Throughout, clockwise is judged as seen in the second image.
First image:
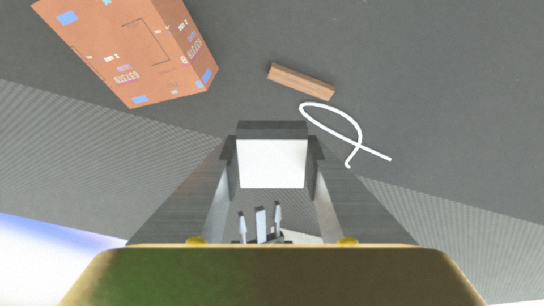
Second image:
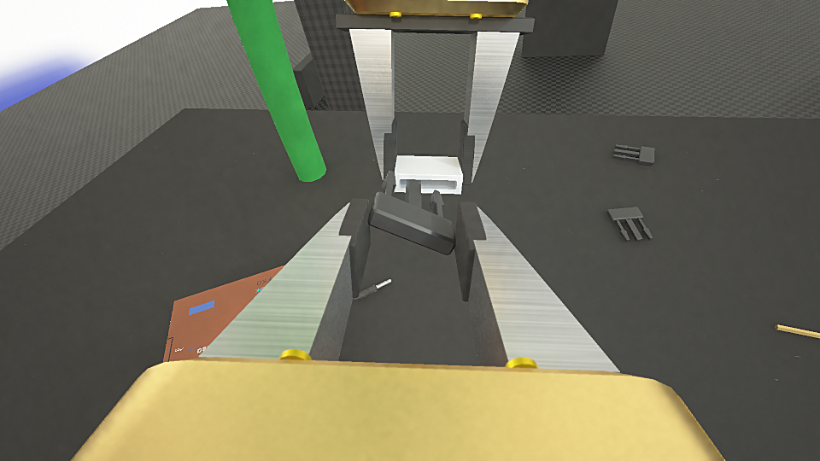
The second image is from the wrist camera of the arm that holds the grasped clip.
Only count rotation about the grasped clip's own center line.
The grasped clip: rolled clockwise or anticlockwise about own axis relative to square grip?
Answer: clockwise
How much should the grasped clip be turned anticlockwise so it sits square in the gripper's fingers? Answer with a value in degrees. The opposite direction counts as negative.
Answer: 23
